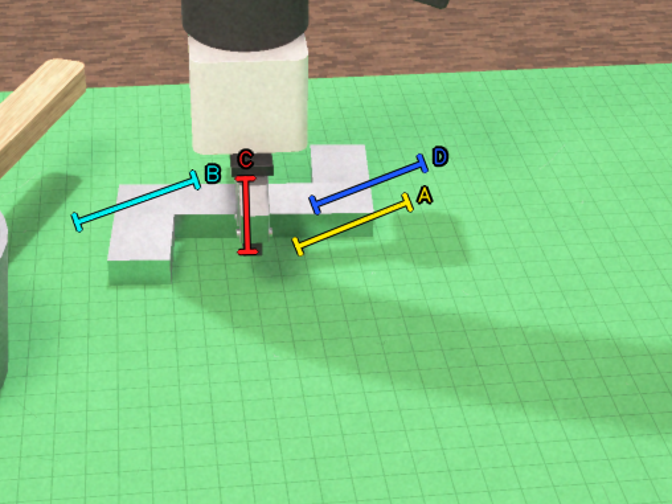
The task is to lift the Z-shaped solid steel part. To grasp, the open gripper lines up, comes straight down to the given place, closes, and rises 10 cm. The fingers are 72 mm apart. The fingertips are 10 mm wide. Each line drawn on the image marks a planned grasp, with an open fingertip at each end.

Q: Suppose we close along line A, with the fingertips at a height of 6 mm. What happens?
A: It slips out as the fingers close.
